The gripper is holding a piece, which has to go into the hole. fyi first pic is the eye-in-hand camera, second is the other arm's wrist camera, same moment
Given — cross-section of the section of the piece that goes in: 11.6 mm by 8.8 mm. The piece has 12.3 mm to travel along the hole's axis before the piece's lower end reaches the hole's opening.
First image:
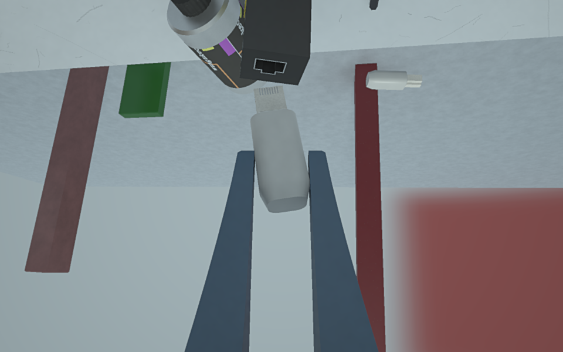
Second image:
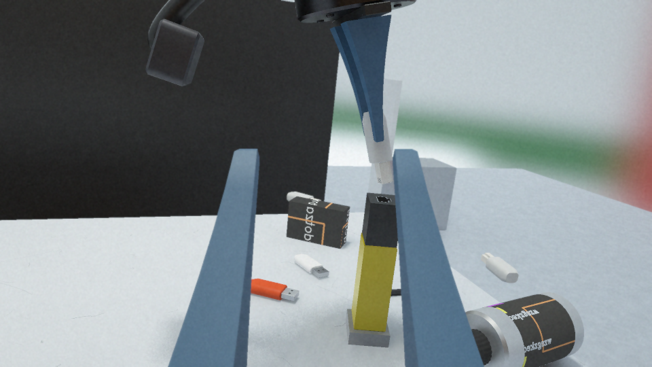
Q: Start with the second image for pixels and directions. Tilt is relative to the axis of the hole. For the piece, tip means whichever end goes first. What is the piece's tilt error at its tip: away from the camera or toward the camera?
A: The tip is off by 6° toward the camera.
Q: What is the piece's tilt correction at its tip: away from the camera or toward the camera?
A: The tip needs 6° away from the camera.
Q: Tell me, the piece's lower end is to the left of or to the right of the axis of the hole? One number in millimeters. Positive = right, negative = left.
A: -0.1
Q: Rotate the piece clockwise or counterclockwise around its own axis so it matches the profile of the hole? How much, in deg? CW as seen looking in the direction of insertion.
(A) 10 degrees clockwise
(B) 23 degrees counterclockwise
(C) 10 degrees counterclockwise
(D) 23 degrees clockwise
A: A
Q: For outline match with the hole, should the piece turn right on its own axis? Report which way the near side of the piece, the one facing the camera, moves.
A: no
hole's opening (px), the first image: [269, 65]
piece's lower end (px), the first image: [268, 92]
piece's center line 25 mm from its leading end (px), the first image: [276, 142]
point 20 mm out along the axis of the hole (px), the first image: [267, 109]
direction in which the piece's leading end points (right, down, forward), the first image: [-0.14, -0.86, 0.48]
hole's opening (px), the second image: [382, 199]
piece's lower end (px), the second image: [384, 182]
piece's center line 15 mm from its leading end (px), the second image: [380, 161]
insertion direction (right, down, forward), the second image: [-0.10, 0.96, 0.25]
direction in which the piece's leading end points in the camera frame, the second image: [0.18, 0.98, 0.11]
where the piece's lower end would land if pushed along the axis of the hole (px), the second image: [382, 199]
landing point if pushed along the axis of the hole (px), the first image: [269, 65]
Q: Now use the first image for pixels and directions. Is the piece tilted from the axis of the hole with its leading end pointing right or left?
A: left
